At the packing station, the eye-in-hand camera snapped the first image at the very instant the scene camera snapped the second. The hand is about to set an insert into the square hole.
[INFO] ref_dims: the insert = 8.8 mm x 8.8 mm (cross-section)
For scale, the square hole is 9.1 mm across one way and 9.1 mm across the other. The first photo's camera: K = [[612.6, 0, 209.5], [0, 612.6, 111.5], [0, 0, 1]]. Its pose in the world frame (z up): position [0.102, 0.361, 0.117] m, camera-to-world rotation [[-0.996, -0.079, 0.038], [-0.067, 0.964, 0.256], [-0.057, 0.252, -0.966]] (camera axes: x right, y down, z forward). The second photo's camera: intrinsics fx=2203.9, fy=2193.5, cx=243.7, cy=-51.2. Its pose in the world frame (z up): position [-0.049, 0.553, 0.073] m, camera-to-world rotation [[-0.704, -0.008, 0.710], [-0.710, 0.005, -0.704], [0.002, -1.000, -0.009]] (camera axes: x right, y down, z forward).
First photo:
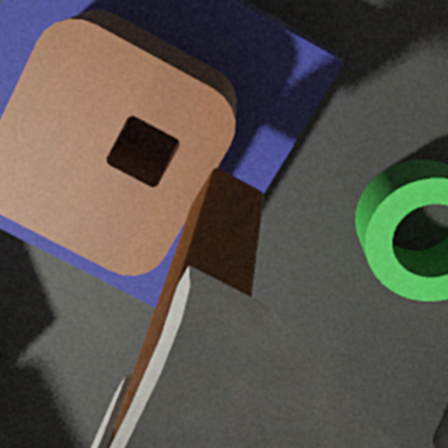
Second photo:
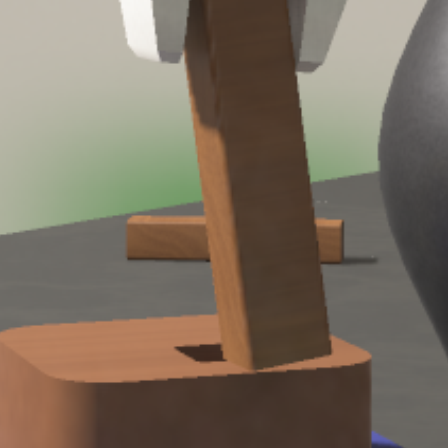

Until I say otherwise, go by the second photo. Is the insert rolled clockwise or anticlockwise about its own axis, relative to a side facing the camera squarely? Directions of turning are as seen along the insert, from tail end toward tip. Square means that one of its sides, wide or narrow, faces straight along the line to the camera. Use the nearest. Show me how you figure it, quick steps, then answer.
Across its tip, its midline runs from [235, 364] to [318, 347]
Square to the camera, that would run from [233, 361] to [321, 350]
So it's rolled about 19° anticlockwise
Answer: Anticlockwise
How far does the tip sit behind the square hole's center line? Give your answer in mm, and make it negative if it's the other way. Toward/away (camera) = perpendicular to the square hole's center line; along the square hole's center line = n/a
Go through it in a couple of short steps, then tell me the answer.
The second photo: tip at [277, 355], square hole at [225, 351]
The first photo: tip at [226, 201], square hole at [142, 152]
Let g be the gap along the axis, d the offset away from the second photo's camera, and s the offset to the right in the second photo
s ≈ 5.2 mm
In the second photo it looks -0.4 mm out along the axis: 0.98 g + 0.19 d = -0.4
In the first photo it looks 14.8 mm across the axis (right is positive): -0.93 d + 0.37 s = 14.8
Solving: g = 2.3 mm, d = -13.8 mm
Answer: -13.8
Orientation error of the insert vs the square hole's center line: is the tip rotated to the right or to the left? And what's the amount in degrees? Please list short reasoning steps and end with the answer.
Tip at [277, 355]
30 mm back along its center line: [238, 55]
If it were straight, that would be at [278, 52]
The difference has a component of 39.4 px to the left
At about 10.18 px/mm, that's 39.4 / 10.18 = 3.9 mm
Its tail end leans asin(3.9 / 30) = 7° that way, so its tip points to the right
Answer: Right, 7°
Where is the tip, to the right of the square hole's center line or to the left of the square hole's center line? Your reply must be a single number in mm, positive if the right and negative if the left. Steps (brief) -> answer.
Tip at [277, 355], square hole at [225, 351]
Gap along the axis ≈ 2.3 mm
Pushed straight in, it lands at [277, 378]
Its miss has a component of 51.5 px to the right
Scale that way ≈ 9.84 px/mm
Offset = 51.5 / 9.84 = 5.2 mm
Answer: 5.2
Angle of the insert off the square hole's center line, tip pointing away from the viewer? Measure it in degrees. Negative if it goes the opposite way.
1
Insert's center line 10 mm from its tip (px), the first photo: [218, 236]
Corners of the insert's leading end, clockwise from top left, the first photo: [215, 165], [266, 193], [238, 236], [188, 209]
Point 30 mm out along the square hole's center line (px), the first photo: [97, 240]
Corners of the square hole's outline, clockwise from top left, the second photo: [171, 346], [251, 341], [281, 357], [198, 362]
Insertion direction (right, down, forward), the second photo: [0.00, 1.00, 0.01]
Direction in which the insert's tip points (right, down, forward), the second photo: [0.13, 0.99, 0.03]
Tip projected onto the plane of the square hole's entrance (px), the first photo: [227, 195]
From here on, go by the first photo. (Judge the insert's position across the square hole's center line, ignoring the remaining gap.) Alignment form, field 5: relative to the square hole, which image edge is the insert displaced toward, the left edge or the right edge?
Right edge
